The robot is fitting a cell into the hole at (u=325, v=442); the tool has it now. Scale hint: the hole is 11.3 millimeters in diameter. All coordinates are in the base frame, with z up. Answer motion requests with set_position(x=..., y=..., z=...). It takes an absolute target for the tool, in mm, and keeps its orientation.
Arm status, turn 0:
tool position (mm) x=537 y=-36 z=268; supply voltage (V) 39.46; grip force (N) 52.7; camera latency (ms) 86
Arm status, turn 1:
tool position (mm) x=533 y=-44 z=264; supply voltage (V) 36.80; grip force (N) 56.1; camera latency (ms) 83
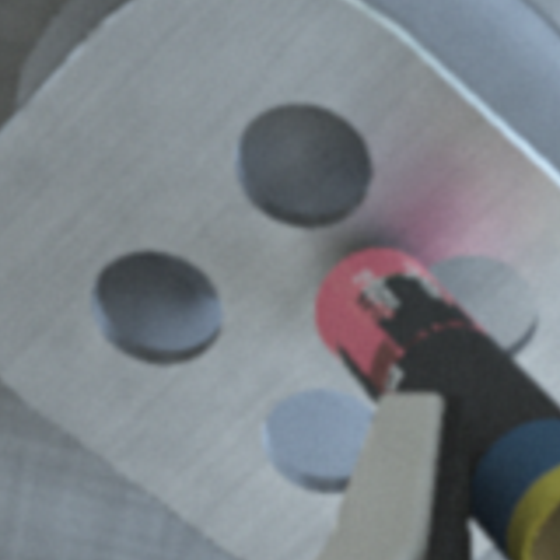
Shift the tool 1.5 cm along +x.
set_position(x=548, y=-44, z=264)
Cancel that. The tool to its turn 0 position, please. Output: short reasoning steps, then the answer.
Now at x=533 y=-44 z=264
Move by x=4 y=8 z=4
x: 533 + 4 = 537
y: -44 + 8 = -36
z: 264 + 4 = 268
Answer: set_position(x=537, y=-36, z=268)
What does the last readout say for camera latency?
83 ms
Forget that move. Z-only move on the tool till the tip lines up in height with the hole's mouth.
set_position(x=533, y=-44, z=262)
